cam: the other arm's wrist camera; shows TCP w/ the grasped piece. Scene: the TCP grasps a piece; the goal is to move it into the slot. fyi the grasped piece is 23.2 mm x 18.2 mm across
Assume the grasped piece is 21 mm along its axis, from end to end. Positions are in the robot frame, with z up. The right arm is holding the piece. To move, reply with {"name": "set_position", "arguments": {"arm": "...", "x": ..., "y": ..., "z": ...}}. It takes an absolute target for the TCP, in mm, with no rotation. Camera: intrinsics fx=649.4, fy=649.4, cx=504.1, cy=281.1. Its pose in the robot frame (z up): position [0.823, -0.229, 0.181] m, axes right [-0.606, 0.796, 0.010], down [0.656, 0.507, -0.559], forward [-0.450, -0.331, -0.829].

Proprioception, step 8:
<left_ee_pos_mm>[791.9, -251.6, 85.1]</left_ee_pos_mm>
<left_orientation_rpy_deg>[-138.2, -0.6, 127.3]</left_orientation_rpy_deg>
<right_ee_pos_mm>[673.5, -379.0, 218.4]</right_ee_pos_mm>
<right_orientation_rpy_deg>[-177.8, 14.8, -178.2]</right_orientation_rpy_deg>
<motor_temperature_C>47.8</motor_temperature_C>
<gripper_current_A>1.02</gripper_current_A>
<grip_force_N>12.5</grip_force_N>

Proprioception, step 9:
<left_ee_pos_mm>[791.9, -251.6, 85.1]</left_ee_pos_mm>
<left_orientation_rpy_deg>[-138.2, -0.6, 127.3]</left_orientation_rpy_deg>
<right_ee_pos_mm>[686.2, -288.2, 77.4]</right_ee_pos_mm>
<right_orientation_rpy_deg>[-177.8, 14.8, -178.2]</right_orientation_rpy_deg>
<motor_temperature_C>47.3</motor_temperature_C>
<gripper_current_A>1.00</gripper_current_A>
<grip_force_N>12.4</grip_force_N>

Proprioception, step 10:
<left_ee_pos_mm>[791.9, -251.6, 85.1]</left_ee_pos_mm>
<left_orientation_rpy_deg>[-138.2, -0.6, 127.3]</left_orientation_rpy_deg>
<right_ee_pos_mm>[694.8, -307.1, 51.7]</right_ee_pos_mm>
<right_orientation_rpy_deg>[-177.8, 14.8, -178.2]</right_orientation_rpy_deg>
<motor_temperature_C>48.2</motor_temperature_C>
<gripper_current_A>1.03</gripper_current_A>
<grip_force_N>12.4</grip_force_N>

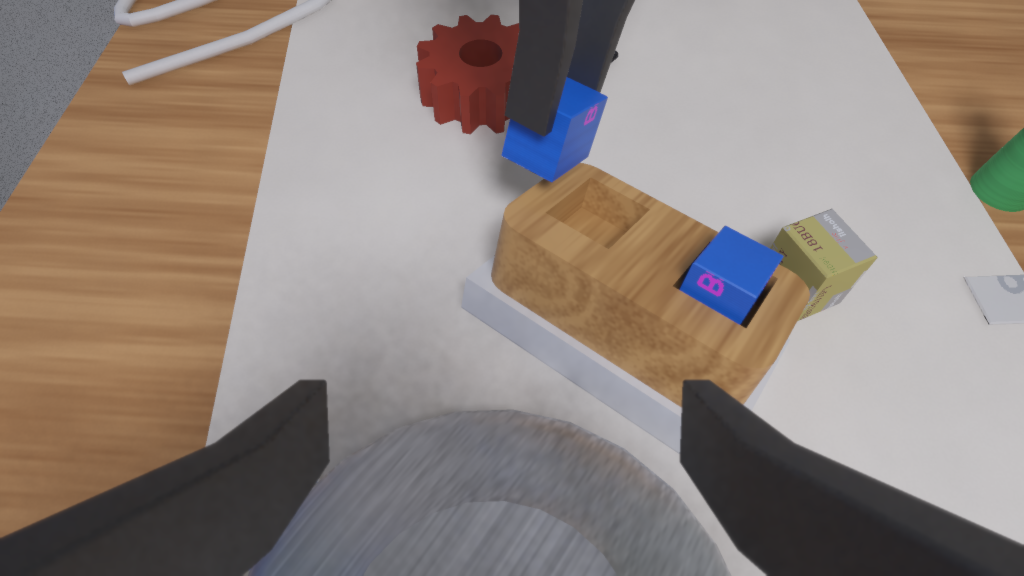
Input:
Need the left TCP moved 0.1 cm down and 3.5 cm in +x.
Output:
{"name": "set_position", "arguments": {"arm": "left", "x": 826.9, "y": -251.6, "z": 84.1}}
